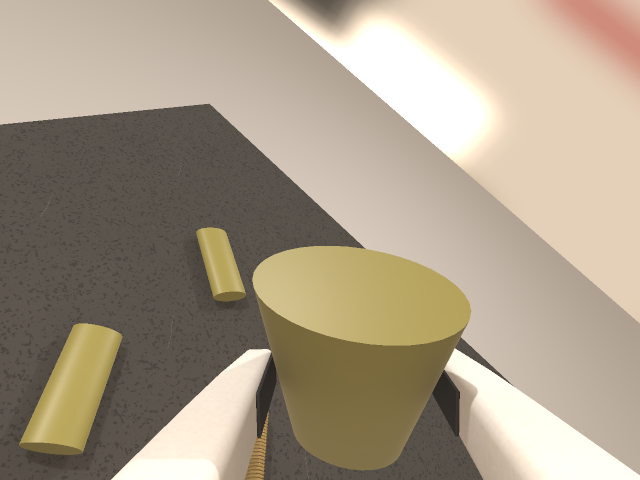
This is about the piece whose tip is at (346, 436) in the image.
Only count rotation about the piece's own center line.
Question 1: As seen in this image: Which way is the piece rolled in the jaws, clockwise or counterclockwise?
clockwise
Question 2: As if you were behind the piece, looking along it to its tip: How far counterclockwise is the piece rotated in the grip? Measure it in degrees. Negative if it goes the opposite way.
-13
